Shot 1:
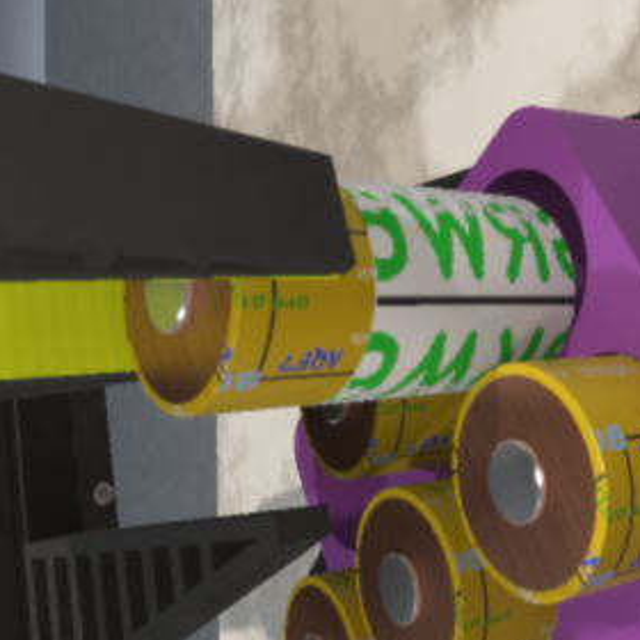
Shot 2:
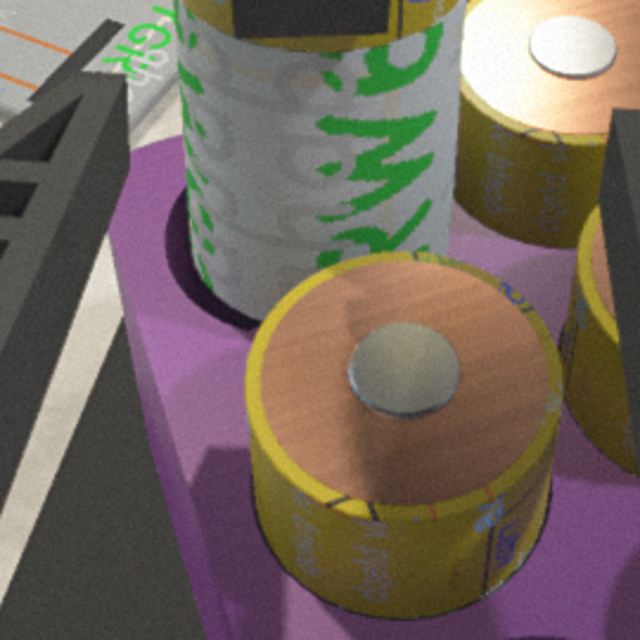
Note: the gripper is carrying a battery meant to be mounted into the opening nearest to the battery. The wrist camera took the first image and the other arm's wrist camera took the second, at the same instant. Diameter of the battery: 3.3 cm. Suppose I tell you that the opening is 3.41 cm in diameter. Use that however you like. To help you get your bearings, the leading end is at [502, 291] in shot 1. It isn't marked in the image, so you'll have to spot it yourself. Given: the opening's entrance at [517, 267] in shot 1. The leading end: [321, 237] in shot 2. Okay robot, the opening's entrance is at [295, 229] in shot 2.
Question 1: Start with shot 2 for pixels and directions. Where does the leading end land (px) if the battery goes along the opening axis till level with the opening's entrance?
[321, 247]
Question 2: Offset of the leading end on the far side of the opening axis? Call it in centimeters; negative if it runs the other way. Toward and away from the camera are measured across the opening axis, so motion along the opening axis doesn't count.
-0.32
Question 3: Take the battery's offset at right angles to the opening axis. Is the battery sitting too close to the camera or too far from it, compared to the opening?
Too close
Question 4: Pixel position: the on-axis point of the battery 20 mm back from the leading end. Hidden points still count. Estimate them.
[321, 114]
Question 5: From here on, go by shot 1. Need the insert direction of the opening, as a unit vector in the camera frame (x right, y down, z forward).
[0.82, 0.00, 0.57]
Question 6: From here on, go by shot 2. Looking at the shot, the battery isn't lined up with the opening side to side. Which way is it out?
Right
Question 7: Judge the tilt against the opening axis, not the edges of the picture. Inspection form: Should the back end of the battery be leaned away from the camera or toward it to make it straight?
The back end should be leaned 7° toward the camera.
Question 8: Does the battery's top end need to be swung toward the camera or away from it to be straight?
The top end needs to be swung toward the camera.
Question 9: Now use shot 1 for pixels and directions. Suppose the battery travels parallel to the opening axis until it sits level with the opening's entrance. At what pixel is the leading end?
[511, 291]
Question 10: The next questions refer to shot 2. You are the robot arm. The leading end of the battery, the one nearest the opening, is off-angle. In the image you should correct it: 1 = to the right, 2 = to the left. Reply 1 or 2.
1
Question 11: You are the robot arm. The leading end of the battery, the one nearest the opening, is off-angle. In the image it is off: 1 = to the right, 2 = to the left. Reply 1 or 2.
2
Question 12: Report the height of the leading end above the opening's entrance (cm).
0.20
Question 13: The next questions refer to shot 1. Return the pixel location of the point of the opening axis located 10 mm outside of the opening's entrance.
[471, 266]
